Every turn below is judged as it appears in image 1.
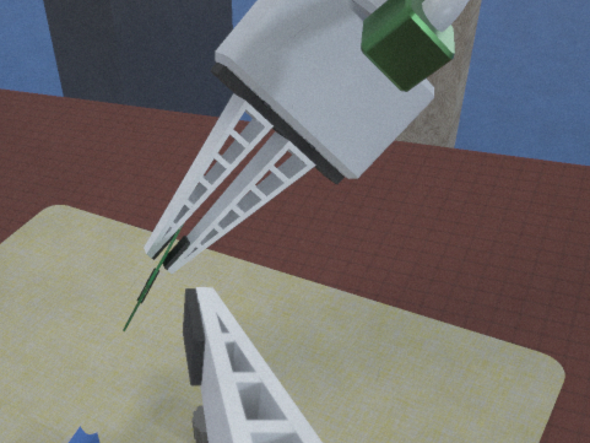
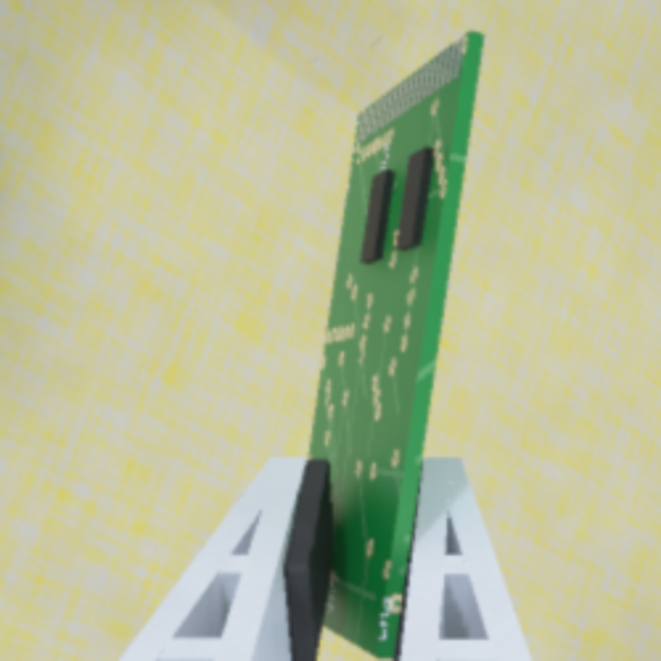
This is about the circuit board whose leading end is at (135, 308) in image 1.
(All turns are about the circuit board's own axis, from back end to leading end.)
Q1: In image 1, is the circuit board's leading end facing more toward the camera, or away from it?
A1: Toward
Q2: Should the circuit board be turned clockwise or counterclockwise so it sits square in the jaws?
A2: Clockwise
